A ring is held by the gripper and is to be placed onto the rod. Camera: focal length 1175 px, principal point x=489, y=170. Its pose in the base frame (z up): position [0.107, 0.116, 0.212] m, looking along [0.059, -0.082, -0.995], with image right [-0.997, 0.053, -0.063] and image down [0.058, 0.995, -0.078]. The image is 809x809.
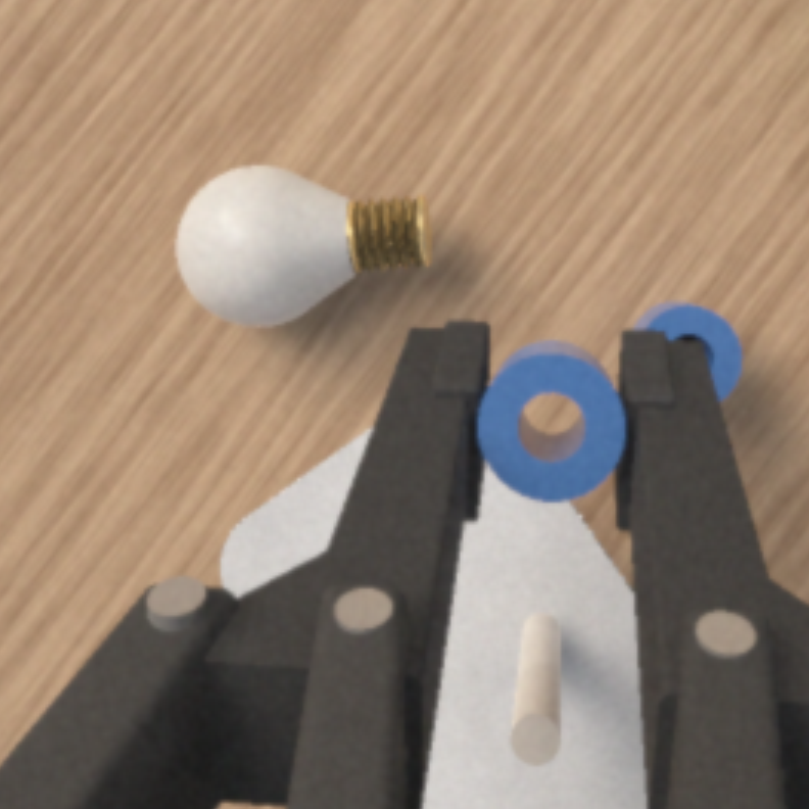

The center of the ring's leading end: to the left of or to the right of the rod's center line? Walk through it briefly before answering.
Leading end at x=552, y=403, rod at x=535, y=739
Gap along the axis ≈ 6.8 mm
Pushed straight on, it lands at x=552, y=397
Its miss has a component of 18.7 px to the right
Scale that way ≈ 7.85 px/mm
Offset = 18.7 / 7.85 = 2.4 mm
=> Right

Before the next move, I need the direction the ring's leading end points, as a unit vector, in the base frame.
[0.01, 0.00, -1.00]

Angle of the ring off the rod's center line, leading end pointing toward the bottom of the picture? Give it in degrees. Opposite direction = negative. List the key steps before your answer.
Leading end at x=552, y=403
20 mm back along its center line: x=551, y=426
If it were straight, that would be at x=550, y=426
The difference has a component of 0.3 px toward the bottom of the picture
At about 9.55 px/mm, that's 0.3 / 9.55 = 0.0 mm
Its tail end leans asin(0.0 / 20) = 0° that way
=> 0

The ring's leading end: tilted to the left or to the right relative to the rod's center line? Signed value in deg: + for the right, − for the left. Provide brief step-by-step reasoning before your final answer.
Leading end at x=552, y=403
20 mm back along its center line: x=551, y=426
If it were straight, that would be at x=550, y=426
The difference has a component of 1.0 px to the right
At about 9.43 px/mm, that's 1.0 / 9.43 = 0.1 mm
Its tail end leans asin(0.1 / 20) = 0° that way
=> 0

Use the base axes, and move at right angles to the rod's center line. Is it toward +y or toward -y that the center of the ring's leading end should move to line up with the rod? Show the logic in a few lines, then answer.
Move to the right ≈ -2.4 mm, along [-1.00, 0.05, 0.00]
Move toward the bottom of the picture ≈ 42.7 mm, along [0.05, 1.00, 0.00]
y: -2.4 × 0.05 + 42.7 × 1.0 = 42.6 mm
=> +y

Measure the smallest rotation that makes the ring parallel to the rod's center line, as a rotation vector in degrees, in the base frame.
[0, 0, 0]

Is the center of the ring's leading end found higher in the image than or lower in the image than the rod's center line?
Higher

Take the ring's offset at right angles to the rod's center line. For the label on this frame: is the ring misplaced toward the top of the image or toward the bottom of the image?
Top

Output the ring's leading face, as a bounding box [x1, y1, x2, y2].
[489, 340, 615, 468]

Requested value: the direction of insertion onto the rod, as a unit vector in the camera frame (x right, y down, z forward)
[0.06, 0.08, 0.99]

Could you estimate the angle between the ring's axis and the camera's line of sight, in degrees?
7

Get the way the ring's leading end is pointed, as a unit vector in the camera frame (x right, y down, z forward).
[0.06, 0.08, 1.00]

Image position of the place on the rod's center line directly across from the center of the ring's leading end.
x=534, y=762

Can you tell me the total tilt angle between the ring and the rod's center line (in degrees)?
0
